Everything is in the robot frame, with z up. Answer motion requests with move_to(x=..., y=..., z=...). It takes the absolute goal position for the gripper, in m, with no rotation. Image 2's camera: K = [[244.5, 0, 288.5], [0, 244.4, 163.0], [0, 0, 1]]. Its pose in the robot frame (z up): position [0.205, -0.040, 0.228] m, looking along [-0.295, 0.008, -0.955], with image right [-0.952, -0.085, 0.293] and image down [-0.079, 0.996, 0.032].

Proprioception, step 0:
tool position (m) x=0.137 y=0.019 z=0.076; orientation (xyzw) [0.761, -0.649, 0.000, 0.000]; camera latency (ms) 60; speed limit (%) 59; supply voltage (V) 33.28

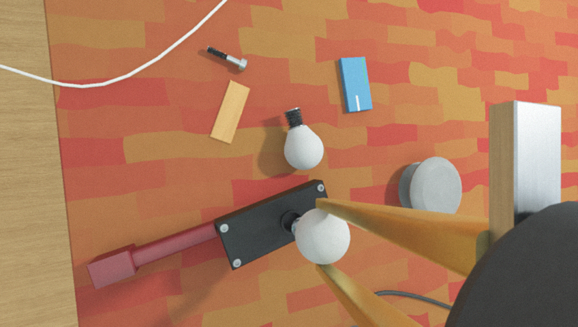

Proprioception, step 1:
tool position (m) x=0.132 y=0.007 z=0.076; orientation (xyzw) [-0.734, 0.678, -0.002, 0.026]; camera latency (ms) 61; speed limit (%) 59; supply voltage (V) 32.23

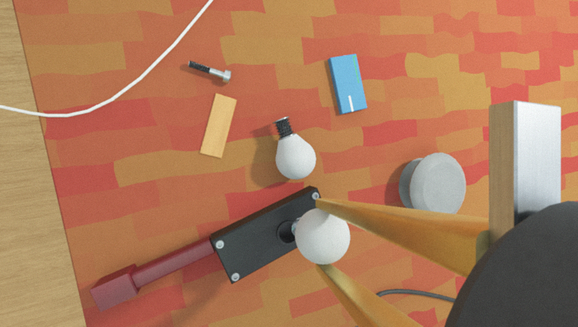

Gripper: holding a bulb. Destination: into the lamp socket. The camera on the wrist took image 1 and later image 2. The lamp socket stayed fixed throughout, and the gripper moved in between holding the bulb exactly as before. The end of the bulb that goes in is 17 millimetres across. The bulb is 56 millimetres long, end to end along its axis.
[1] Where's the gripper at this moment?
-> x=0.132 y=0.007 z=0.076

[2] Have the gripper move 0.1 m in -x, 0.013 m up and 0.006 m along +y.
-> move_to(x=0.032, y=0.013, z=0.089)

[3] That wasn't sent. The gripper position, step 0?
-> x=0.137 y=0.019 z=0.076
